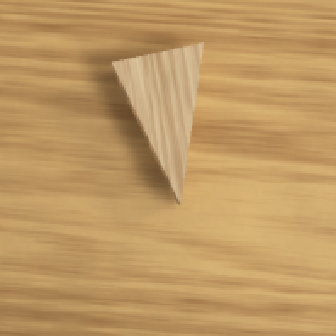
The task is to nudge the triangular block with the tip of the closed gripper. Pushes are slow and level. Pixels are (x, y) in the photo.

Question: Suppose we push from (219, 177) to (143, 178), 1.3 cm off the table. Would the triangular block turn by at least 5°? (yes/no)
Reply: yes
